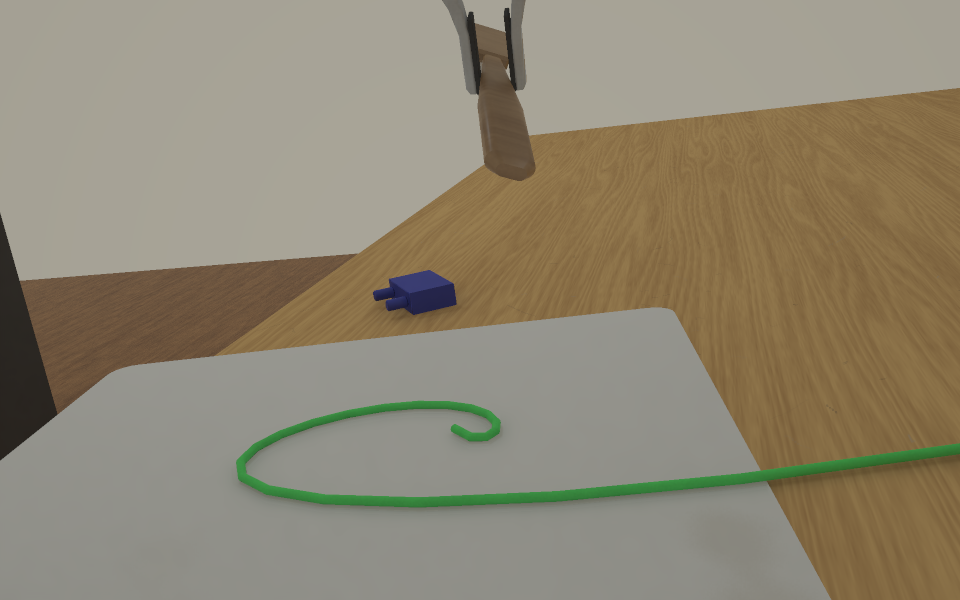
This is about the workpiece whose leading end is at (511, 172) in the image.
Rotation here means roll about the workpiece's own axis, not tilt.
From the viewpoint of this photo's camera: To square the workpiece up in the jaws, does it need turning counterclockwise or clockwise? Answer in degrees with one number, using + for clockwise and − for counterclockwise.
-25
